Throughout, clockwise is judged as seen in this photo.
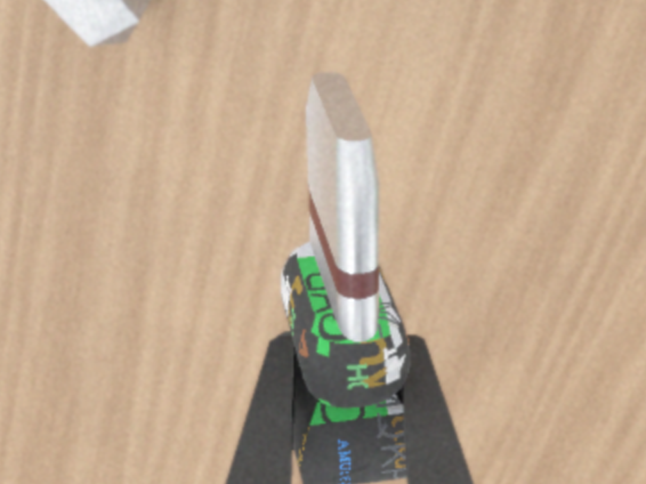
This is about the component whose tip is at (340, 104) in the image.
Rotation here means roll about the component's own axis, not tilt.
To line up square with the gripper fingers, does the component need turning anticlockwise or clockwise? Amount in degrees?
clockwise, 11 deg
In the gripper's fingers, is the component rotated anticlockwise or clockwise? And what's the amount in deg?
anticlockwise, 11 deg
